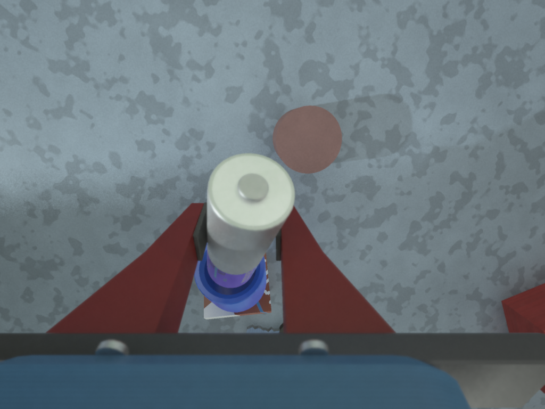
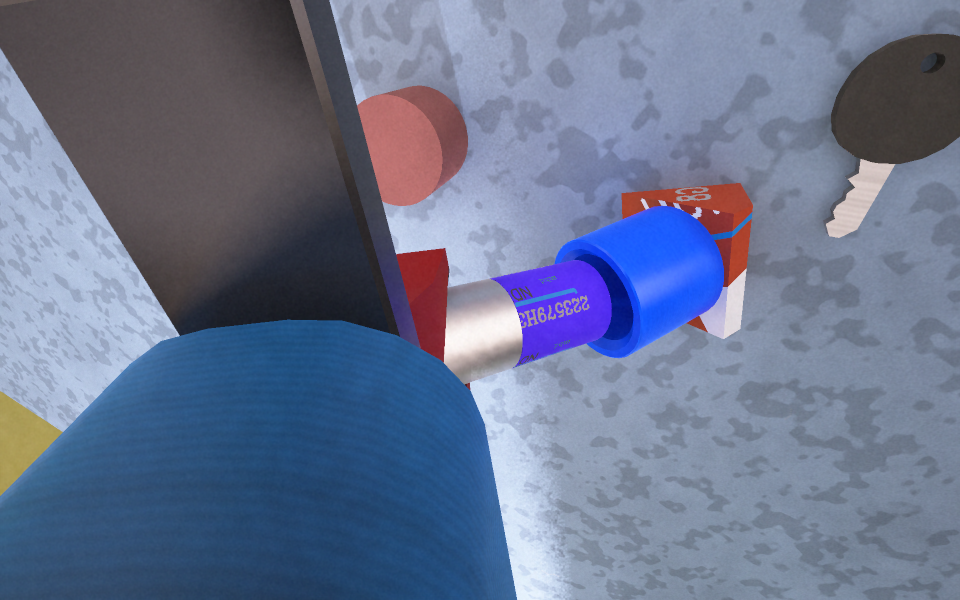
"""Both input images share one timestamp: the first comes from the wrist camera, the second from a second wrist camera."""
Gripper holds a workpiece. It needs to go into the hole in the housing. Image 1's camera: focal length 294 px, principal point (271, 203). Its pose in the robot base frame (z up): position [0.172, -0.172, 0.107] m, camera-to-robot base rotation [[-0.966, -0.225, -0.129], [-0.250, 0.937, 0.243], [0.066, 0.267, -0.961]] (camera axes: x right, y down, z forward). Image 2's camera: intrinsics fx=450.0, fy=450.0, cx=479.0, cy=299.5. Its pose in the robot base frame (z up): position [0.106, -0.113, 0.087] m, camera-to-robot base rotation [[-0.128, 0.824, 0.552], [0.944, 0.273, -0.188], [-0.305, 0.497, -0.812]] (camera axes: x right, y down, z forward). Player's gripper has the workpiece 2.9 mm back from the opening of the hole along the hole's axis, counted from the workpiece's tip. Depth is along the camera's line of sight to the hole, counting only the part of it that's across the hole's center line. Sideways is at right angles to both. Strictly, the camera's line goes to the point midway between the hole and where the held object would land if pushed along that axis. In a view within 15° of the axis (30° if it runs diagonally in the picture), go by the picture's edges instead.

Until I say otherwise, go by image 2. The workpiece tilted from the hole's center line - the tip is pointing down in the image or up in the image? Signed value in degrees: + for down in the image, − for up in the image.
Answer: 8
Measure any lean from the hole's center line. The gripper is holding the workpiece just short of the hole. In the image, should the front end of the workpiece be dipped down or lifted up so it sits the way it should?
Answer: up
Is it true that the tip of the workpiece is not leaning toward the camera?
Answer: Yes
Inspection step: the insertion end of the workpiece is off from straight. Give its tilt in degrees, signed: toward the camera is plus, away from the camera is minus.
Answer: -8°
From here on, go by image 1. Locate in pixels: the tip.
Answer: (231, 264)
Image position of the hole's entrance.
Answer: (229, 267)
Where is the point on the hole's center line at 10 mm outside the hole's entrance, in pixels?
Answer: (226, 261)
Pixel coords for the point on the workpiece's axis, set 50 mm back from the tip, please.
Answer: (243, 221)
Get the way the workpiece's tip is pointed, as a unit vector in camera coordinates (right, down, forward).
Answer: [-0.19, 0.43, 0.88]
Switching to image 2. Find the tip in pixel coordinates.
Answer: (581, 300)
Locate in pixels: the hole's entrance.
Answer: (592, 300)
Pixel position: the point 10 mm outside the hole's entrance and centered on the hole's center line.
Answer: (561, 315)
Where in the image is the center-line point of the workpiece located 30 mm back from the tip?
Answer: (480, 328)
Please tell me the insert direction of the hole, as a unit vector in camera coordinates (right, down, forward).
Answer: [0.85, -0.37, 0.36]
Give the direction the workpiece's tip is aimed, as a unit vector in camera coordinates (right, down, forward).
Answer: [0.86, -0.21, 0.46]
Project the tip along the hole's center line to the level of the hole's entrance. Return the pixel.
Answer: (590, 296)
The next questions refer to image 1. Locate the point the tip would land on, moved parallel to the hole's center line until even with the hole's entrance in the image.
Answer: (231, 265)
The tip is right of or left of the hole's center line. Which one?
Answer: right
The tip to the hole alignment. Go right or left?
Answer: left
